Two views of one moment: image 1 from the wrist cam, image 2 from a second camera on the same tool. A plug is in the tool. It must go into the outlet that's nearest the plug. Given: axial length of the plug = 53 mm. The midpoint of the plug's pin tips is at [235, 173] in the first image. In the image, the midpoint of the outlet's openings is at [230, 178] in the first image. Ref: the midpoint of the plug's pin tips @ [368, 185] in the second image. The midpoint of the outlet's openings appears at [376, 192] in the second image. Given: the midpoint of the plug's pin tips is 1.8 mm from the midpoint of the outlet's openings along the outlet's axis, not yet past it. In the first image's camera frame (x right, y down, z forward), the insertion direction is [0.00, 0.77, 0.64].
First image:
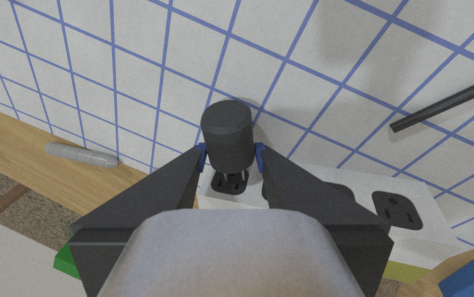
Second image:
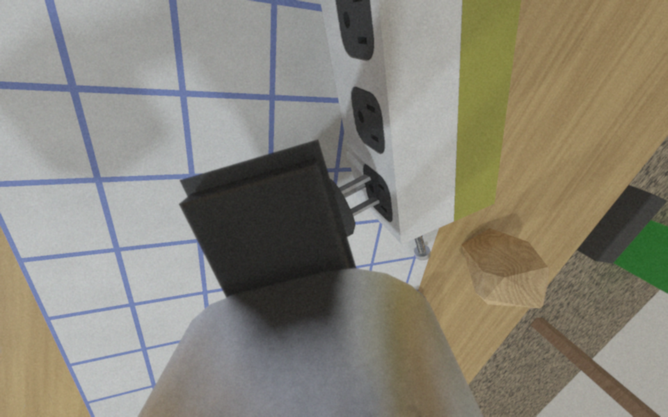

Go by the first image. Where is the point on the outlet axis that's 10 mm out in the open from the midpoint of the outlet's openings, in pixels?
[230, 169]

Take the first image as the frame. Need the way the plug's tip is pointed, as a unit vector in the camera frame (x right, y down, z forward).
[0.12, 0.78, 0.62]

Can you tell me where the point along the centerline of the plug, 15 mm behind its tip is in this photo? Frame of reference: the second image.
[342, 199]

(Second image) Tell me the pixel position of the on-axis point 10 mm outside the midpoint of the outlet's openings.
[358, 200]

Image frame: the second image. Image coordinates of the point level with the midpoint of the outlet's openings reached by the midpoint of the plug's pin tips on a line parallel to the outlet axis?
[371, 184]

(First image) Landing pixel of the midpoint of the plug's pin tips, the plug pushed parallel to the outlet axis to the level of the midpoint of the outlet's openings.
[234, 174]

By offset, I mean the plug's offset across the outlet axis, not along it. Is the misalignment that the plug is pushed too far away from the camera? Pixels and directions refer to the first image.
Yes

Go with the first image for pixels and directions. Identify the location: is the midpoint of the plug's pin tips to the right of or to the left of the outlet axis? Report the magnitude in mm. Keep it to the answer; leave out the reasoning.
Right, 3.5 mm

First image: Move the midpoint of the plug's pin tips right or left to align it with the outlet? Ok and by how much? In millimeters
Left, 3.5 mm

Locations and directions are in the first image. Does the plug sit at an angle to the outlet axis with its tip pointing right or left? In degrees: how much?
Right, 7°

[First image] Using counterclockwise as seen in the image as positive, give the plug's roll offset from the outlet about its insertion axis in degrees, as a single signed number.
14

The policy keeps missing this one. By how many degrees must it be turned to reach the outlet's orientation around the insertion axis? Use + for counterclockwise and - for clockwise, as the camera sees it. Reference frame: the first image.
-14°

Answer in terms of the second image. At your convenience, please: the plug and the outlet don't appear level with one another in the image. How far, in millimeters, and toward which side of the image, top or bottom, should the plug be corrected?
Toward the bottom, 4.8 mm

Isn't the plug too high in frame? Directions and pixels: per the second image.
Yes
